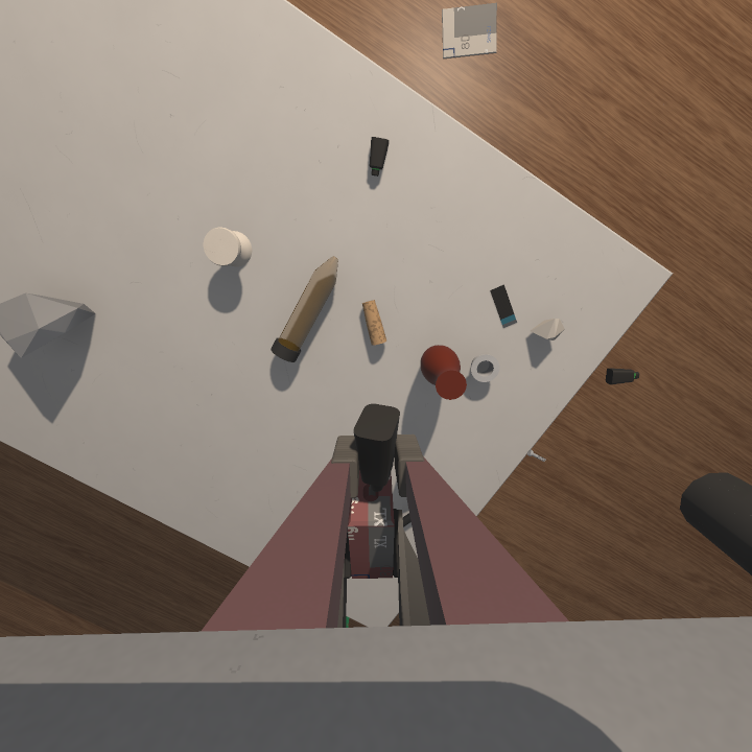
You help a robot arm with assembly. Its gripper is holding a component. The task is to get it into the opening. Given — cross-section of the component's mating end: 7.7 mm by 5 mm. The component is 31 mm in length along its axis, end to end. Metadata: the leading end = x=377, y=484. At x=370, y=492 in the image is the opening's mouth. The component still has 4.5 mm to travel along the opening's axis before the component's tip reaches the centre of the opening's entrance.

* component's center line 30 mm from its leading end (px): x=377, y=423
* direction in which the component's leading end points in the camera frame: [0.00, 0.83, 0.55]
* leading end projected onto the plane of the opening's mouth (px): x=377, y=492

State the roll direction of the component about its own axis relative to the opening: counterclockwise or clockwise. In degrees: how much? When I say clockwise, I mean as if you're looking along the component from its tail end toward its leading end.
clockwise, 17 degrees

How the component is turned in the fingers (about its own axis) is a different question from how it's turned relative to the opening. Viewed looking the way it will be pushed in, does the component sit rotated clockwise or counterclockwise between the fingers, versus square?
clockwise

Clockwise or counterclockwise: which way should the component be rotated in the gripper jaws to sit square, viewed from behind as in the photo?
Counterclockwise

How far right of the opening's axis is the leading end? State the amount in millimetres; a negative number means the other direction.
2.6

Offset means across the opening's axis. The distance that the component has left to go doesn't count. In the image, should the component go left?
Yes

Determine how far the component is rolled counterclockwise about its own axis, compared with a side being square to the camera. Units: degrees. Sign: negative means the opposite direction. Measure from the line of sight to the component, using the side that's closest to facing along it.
-16
